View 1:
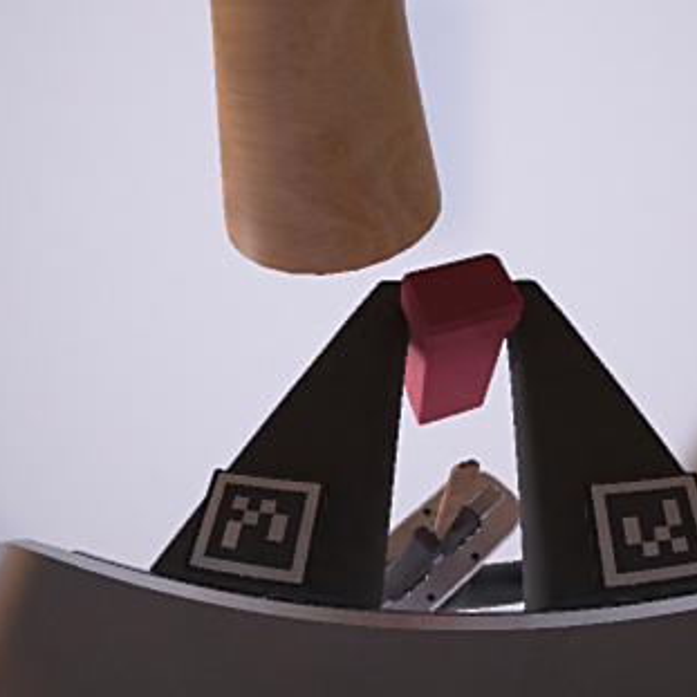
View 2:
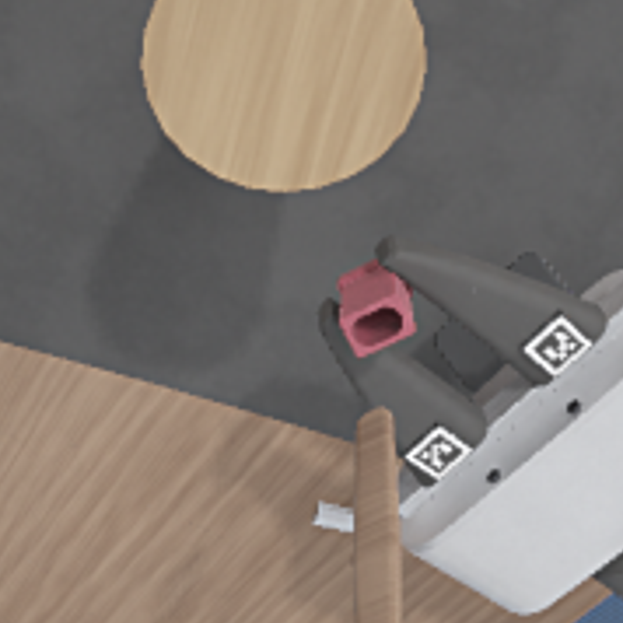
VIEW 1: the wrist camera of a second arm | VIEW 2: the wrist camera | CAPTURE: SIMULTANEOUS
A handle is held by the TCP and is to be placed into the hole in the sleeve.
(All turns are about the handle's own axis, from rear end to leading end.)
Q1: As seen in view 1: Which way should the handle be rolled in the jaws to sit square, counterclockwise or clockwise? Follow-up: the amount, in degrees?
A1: 26° counterclockwise

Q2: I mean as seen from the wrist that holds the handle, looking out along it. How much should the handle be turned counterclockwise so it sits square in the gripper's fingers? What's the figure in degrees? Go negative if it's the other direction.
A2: -26
